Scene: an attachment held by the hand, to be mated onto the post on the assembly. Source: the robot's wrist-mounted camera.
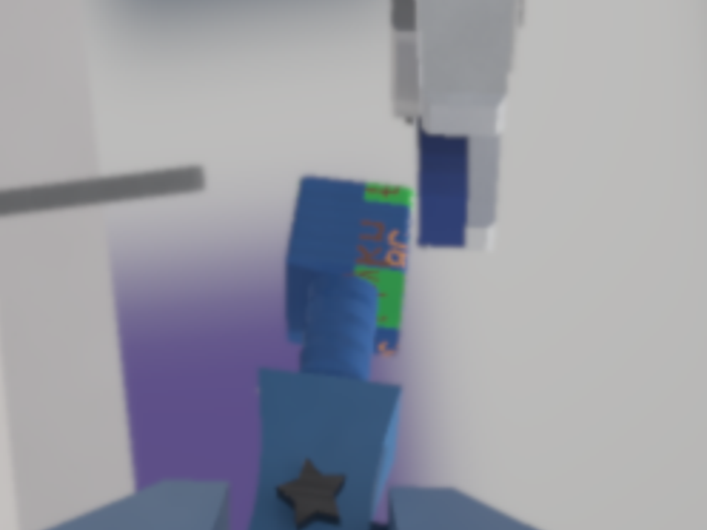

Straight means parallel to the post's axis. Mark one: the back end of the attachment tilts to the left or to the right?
left

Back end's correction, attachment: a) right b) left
a

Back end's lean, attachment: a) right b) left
b

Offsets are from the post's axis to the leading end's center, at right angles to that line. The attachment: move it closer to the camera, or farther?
Farther

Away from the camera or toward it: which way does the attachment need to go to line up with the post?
away

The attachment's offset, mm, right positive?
-9 mm

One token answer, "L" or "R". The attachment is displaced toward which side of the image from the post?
L

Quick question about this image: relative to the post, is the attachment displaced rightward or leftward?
It's displaced leftward.
